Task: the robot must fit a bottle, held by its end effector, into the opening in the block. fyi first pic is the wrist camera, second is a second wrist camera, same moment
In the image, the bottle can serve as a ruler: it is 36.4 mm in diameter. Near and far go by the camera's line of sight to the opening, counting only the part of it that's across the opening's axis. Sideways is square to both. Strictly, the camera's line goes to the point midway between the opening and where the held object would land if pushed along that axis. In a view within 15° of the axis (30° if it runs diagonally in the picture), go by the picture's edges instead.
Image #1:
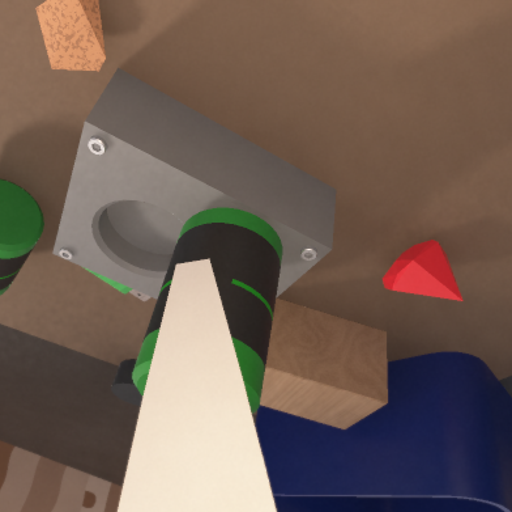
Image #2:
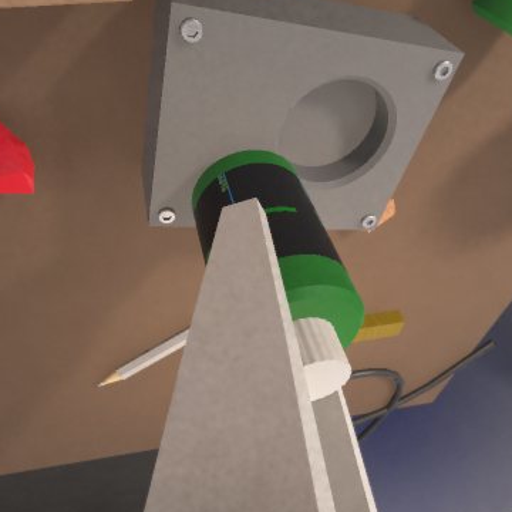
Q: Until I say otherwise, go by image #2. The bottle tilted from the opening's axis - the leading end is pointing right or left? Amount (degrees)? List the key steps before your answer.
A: Leading end at [245, 193]
50 mm back along its center line: [287, 309]
If it were straight, that would be at [287, 309]
The difference has a component of 0.1 px left
At about 3.77 px/mm, that's 0.1 / 3.77 = 0.0 mm
Its back end leans asin(0.0 / 50) = 0° that way
=> 0 deg

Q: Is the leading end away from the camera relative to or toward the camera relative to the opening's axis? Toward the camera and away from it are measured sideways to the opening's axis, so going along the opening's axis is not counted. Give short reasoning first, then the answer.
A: Image #2: leading end at [245, 193], opening at [336, 138]
Image #1: leading end at [231, 244], opening at [144, 242]
Let g be the gap along the axis, d the offset away from image #2's camera, and s the offset to the right in image #2
s ≈ -34.7 mm
In image #2 it looks -2.5 mm out along the axis: 0.63 g + 0.77 d + 0.13 s = -2.5
In image #1 it looks -11.2 mm out along the axis: 0.77 g - 0.53 d + 0.36 s = -11.2
Solving: g = 2.2 mm, d = 0.8 mm
=> Away

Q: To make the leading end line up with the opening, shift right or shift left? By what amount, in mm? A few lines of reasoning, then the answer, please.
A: Leading end at [245, 193], opening at [336, 138]
Gap along the axis ≈ 2.2 mm
Pushed straight in, it lands at [243, 189]
Its miss has a component of 106.0 px left
Scale that way ≈ 3.06 px/mm
Offset = 106.0 / 3.06 = 34.6 mm
=> Right, 34.6 mm
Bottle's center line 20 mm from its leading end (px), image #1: [220, 288]
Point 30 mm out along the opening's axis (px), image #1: [119, 305]
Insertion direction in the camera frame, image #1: [0.22, -0.81, 0.55]
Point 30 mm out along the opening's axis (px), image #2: [373, 194]
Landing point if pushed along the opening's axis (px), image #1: [232, 239]
